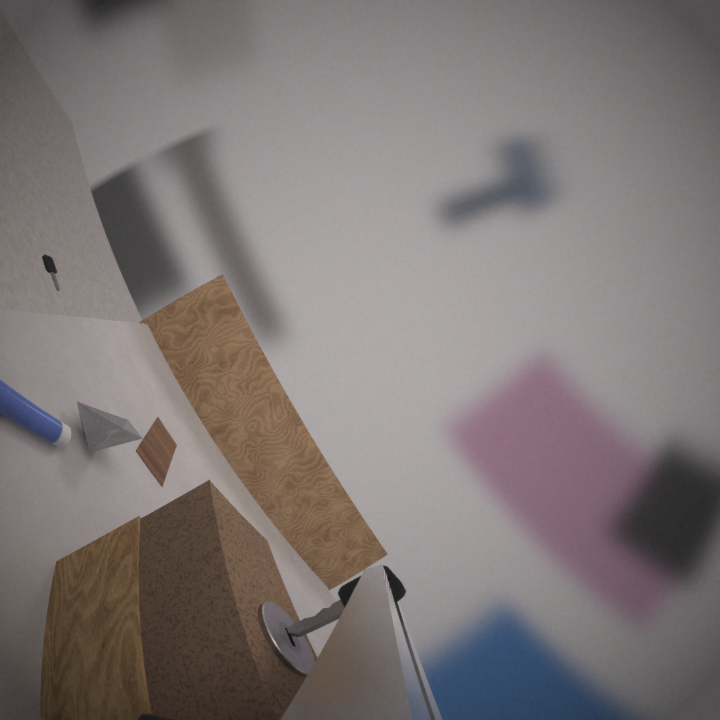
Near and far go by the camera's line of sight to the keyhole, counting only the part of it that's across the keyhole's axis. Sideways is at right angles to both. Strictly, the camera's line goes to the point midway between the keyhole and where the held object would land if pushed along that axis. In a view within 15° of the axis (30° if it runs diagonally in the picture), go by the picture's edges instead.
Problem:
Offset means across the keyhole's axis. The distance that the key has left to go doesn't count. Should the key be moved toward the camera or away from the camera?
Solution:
away from the camera

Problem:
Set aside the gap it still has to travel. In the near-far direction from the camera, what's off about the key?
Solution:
It's too near the camera.

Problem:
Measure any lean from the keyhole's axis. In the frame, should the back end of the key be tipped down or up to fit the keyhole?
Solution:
up

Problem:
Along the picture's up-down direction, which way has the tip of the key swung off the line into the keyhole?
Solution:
Upward

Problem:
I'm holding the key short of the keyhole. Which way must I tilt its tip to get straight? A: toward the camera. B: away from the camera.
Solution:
B

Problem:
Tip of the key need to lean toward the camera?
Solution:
No

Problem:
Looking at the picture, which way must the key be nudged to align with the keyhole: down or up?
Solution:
Down

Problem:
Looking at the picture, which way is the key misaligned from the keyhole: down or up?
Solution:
Up
